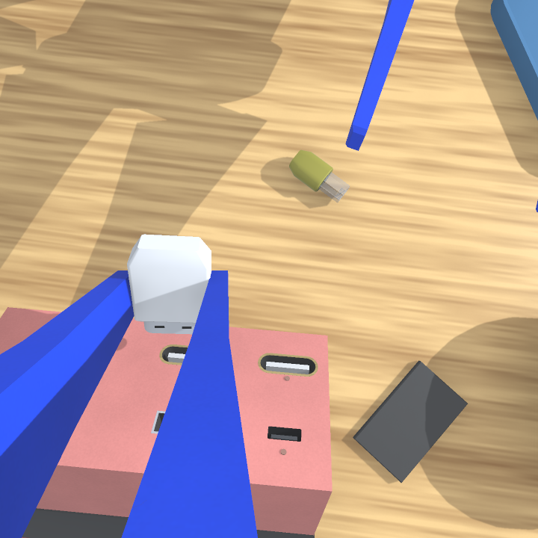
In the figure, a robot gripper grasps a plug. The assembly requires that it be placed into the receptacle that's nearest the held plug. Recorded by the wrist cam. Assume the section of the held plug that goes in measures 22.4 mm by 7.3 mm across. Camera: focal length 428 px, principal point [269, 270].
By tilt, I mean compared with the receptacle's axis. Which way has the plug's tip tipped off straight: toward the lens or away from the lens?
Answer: Toward the lens, by 6°.

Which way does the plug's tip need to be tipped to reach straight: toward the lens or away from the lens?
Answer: Away from the lens, by 6°.

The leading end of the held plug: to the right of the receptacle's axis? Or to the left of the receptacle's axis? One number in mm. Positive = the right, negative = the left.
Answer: -3.9

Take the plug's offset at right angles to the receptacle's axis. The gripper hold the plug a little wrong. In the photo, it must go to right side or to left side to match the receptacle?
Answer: Right side

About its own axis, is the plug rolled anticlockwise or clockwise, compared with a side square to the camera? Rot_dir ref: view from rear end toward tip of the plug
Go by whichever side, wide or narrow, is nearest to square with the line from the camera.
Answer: Clockwise

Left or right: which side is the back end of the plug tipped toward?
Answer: Right

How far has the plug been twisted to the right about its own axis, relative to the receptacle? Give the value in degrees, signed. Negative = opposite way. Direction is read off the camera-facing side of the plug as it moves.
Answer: 7

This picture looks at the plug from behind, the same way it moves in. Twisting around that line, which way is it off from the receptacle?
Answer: Counterclockwise.
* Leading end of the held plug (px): [174, 327]
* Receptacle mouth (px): [189, 355]
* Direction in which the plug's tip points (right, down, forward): [-0.09, 0.79, 0.61]
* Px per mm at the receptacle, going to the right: 2.5
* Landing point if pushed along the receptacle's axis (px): [180, 358]
